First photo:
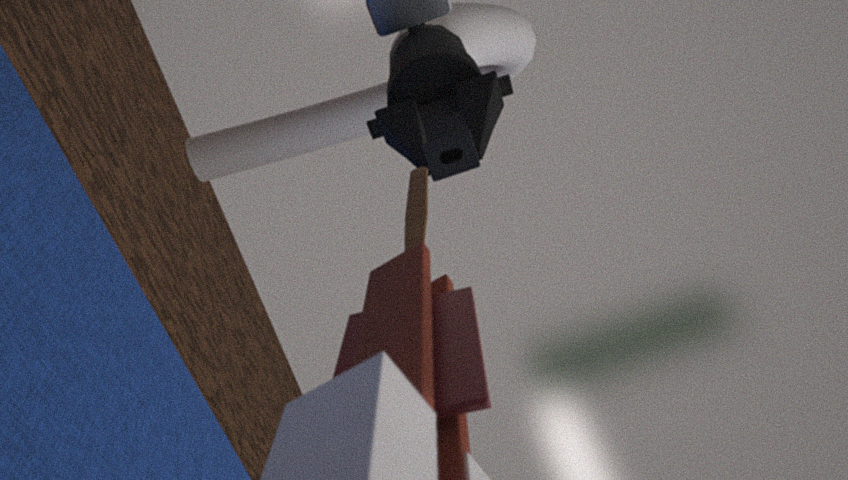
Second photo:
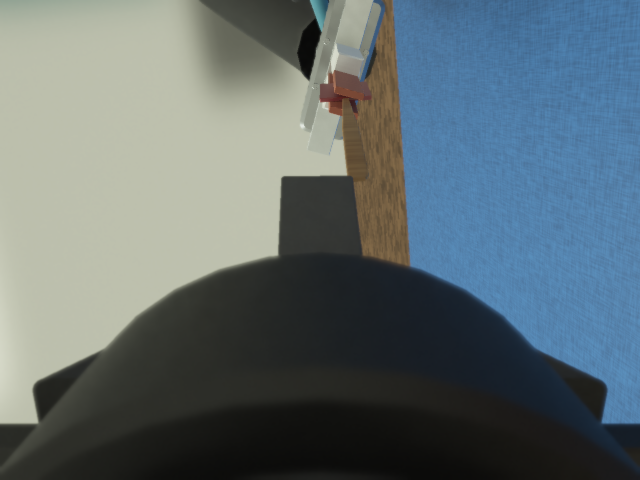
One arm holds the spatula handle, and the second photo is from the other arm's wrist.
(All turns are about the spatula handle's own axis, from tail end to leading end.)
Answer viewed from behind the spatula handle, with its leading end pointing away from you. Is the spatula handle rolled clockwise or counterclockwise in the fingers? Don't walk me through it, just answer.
Clockwise
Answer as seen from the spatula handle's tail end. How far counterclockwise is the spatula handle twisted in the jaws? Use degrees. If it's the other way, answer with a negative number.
-17.9
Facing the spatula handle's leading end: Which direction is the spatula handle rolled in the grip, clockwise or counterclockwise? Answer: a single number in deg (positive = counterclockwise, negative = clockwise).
+17.9
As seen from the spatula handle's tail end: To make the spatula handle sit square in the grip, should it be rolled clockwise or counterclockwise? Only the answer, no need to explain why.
Counterclockwise
